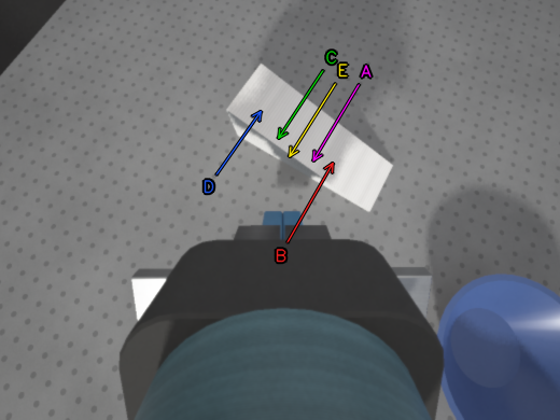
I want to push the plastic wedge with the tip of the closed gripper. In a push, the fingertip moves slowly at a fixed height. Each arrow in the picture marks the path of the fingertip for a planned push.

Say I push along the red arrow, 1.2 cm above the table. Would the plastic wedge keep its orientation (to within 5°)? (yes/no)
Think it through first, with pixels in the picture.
The push goes from (287, 242) to (332, 163).
In the picture, it goes mostly up.
The center of mass is at (296, 133).
The push's line passes right of the center of mass.
Pushing up, right of the center of mass, turns it counterclockwise.
Answer: no
